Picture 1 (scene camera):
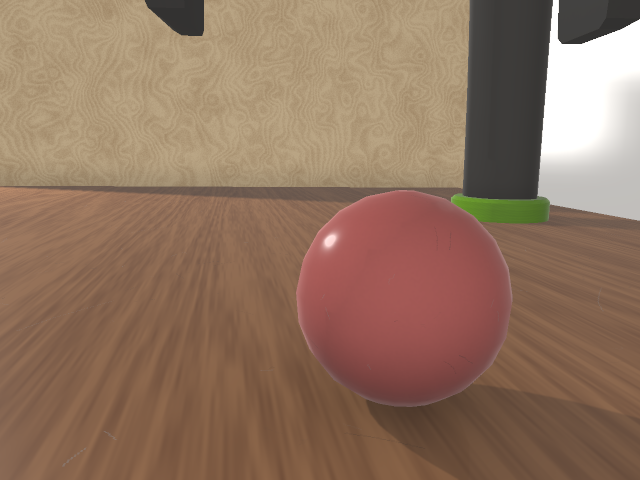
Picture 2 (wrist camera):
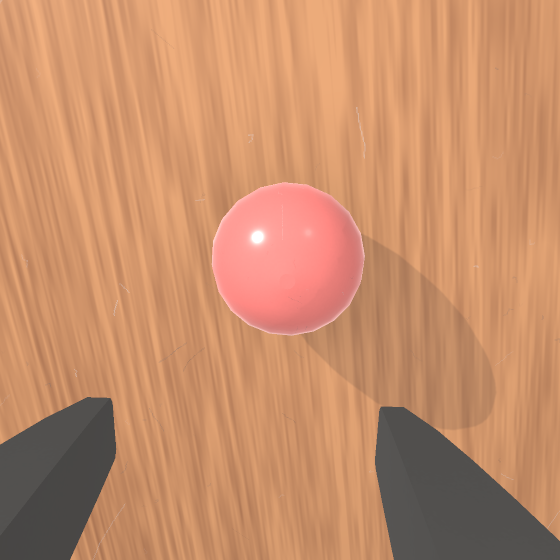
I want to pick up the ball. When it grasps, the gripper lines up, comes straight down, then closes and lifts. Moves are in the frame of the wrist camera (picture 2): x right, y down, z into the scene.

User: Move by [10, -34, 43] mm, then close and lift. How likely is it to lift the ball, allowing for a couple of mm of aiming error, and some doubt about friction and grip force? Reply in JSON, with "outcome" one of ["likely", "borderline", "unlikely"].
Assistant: {"outcome": "likely"}

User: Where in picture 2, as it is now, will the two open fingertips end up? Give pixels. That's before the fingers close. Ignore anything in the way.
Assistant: [183, 294] and [383, 300]

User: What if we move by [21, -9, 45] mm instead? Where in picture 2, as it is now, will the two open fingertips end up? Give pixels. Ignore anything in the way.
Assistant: [214, 365] and [412, 371]
